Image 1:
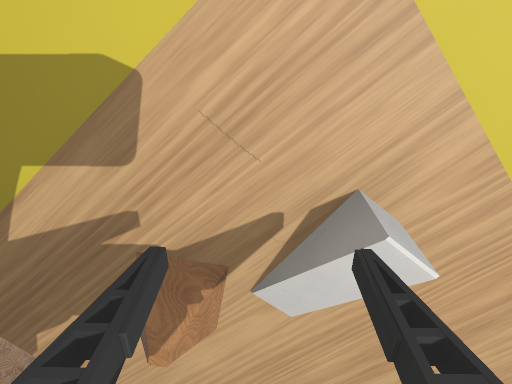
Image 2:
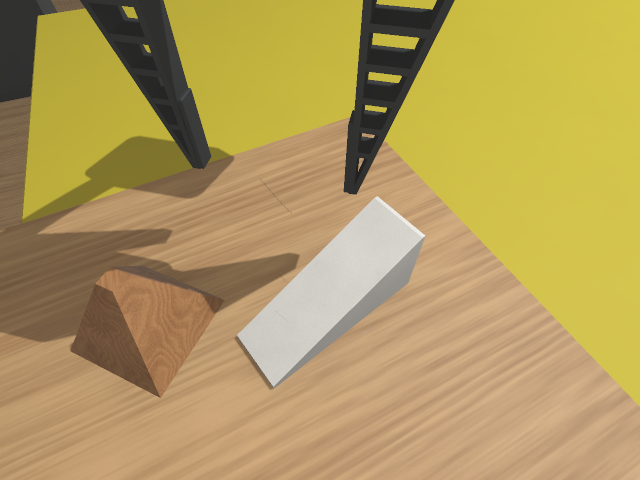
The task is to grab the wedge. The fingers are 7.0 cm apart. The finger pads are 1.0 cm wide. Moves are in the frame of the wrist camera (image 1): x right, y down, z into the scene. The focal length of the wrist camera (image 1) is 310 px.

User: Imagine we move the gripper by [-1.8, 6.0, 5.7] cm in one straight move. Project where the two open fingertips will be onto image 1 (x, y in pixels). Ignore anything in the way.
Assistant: [164, 342] and [288, 344]

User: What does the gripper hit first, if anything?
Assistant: The pyramid

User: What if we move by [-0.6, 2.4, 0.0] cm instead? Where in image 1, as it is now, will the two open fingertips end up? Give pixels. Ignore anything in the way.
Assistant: [152, 320] and [337, 323]

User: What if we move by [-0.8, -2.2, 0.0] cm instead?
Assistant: [145, 198] and [330, 200]

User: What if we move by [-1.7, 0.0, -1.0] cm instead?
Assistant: [110, 262] and [312, 265]

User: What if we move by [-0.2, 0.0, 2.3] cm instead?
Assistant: [178, 246] and [333, 248]
